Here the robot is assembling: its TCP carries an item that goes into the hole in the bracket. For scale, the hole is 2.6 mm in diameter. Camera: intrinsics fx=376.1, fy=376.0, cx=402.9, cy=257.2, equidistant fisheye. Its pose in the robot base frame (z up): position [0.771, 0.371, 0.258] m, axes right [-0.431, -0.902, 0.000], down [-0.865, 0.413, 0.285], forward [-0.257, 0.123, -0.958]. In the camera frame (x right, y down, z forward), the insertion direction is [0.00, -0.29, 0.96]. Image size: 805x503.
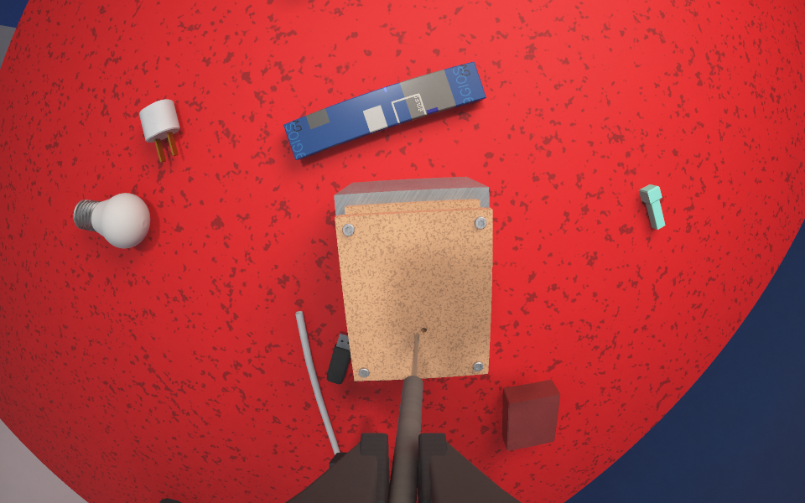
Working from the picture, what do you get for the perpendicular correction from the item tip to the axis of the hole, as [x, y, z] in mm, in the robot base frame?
[-1.0, -2.7, 0.0]

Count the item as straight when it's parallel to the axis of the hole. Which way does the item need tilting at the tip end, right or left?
Left

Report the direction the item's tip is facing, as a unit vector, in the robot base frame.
[-0.03, -0.07, -1.00]

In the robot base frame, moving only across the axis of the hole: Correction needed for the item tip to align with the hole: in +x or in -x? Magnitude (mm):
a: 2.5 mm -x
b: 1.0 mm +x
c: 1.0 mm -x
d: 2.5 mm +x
c
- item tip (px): (417, 332)
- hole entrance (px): (423, 330)
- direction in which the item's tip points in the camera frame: [0.07, -0.29, 0.95]
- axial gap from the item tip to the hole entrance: 1.1 mm
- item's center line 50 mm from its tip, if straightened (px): (422, 399)
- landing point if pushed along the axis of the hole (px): (417, 331)
